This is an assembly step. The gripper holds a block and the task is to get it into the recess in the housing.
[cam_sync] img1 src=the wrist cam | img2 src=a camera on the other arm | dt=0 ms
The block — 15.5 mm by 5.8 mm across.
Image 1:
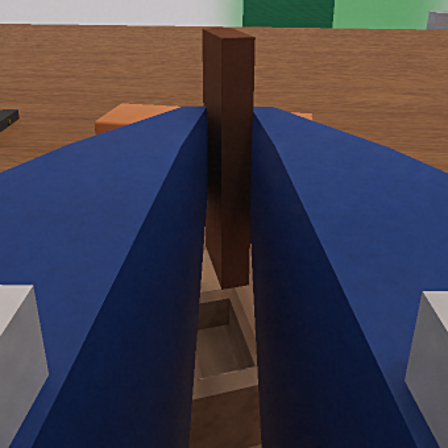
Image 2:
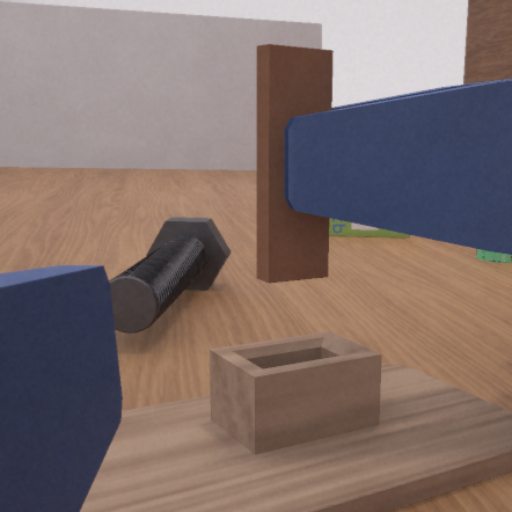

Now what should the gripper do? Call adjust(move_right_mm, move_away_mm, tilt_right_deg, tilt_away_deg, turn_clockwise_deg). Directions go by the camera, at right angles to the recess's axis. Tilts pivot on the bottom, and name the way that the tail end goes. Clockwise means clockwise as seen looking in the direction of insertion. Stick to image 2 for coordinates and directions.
adjust(0.8, -1.7, 0, 0, 0)
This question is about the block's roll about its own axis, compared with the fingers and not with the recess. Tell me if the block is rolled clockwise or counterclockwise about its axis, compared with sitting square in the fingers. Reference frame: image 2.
counterclockwise
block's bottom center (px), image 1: [225, 264]
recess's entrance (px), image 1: [217, 327]
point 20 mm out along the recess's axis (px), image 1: [217, 254]
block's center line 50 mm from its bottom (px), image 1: [226, 32]
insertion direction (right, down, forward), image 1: [-0.01, 0.94, 0.33]
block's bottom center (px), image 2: [292, 277]
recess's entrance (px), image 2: [295, 351]
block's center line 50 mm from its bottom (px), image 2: [295, 47]
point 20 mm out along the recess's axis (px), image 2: [296, 267]
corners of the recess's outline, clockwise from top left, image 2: [242, 352], [321, 339], [347, 351], [266, 365]
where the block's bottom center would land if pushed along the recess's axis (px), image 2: [292, 349]
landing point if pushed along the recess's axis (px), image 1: [225, 326]
